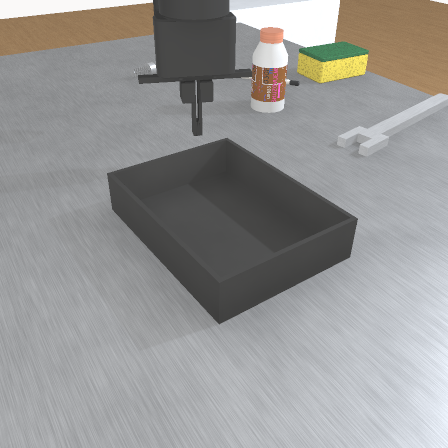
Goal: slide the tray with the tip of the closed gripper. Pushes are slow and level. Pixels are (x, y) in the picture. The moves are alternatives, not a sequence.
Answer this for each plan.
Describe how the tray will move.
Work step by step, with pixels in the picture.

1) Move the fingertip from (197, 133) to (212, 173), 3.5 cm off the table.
Center of mass: (223, 220)
Looking along the push, its line passes 0.1 cm right of the center of mass.
That leaves almost no lever to turn it.
Answer: It slides along with almost no turn.

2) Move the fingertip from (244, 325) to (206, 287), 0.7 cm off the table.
Center of mass: (223, 220)
Looking along the push, its line passes 5.7 cm left of the center of mass.
Pushing on the left turns it clockwise.
Answer: It slides, and turns clockwise by about 15° (seen from above).

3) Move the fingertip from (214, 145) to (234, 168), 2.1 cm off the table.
Center of mass: (223, 220)
Looking along the push, its line passes 4.0 cm left of the center of mass.
Pushing on the left turns it clockwise.
Answer: It slides, and turns clockwise by about 10° (seen from above).

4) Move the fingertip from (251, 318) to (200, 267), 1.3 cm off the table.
Center of mass: (223, 220)
Looking along the push, its line passes 5.2 cm left of the center of mass.
Pushing on the left turns it clockwise.
Answer: It slides, and turns clockwise by about 15° (seen from above).

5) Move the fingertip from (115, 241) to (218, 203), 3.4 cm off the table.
Center of mass: (223, 220)
Looking along the push, its line passes 0.1 cm right of the center of mass.
That leaves almost no lever to turn it.
Answer: It slides along with almost no turn.

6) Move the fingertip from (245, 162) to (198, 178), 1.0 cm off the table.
Center of mass: (223, 220)
Looking along the push, its line passes 7.9 cm right of the center of mass.
Pushing on the right turns it counterclockwise.
Answer: It slides, and turns counterclockwise by about 20° (seen from above).

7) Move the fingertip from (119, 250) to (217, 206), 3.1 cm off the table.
Center of mass: (223, 220)
Looking along the push, its line passes 0.1 cm right of the center of mass.
That leaves almost no lever to turn it.
Answer: It slides along with almost no turn.

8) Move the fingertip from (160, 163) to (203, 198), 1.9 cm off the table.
Center of mass: (223, 220)
The line of the push goes through the center of mass.
That leaves almost no lever to turn it.
Answer: It slides along with almost no turn.
